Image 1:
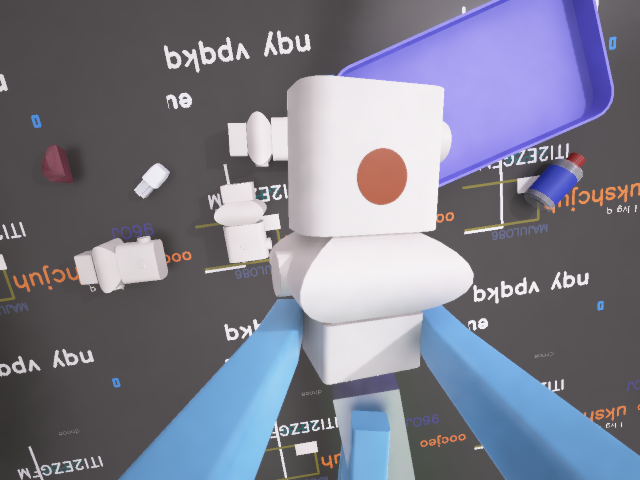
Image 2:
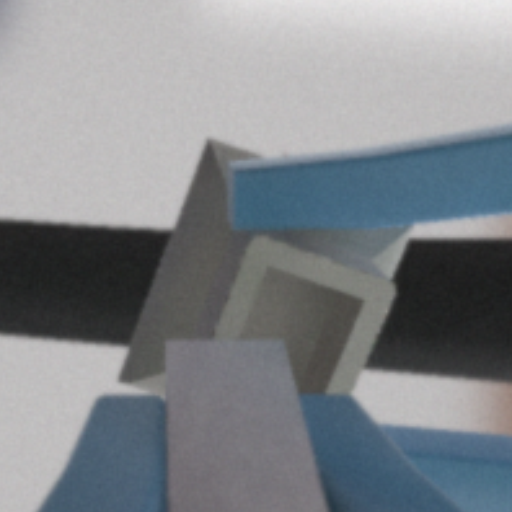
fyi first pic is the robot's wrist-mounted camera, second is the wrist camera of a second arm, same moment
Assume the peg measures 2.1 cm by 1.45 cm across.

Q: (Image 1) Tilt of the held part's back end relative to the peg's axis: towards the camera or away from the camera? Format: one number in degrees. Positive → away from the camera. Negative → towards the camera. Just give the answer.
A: 0
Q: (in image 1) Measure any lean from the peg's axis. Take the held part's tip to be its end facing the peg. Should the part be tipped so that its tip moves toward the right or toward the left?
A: Its tip should move toward the right.
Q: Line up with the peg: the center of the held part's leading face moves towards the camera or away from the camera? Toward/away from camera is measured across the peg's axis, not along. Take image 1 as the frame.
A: away
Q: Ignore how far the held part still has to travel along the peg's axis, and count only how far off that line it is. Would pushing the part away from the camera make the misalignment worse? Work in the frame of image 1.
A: No
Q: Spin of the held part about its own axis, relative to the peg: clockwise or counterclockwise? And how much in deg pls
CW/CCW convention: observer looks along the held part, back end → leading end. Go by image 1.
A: 20° counterclockwise
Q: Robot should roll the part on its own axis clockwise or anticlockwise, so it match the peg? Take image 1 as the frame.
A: clockwise
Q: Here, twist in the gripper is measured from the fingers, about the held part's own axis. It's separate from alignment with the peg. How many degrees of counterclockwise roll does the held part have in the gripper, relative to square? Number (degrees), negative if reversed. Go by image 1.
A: 20
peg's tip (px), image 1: [363, 381]
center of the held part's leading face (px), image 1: [358, 356]
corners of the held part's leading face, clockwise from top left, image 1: [301, 346], [383, 333], [422, 367], [324, 386]
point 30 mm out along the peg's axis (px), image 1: [347, 296]
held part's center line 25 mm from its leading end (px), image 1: [360, 274]
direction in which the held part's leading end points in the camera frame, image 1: [0.00, 0.98, 0.18]
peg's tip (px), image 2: [222, 411]
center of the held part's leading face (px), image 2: [288, 350]
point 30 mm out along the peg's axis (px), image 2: [209, 301]
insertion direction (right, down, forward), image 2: [0.00, 0.40, -0.91]
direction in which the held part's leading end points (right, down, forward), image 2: [0.01, 0.21, -0.98]
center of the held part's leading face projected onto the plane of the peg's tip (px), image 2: [304, 411]
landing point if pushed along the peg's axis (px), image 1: [367, 401]
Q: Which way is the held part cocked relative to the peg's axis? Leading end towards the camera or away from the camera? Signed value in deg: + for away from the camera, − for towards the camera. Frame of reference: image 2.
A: -11
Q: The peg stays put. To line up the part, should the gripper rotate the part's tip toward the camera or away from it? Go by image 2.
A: Rotate the tip 11° away from the camera.
